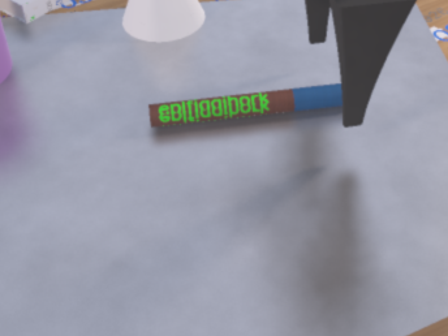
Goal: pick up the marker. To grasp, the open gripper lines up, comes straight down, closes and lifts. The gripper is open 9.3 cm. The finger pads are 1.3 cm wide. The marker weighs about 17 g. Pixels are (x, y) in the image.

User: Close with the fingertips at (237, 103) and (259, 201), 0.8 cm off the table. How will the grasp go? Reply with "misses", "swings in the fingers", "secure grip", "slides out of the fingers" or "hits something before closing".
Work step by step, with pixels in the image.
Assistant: Way in: a finger hits the marker at (229, 96).
Answer: hits something before closing
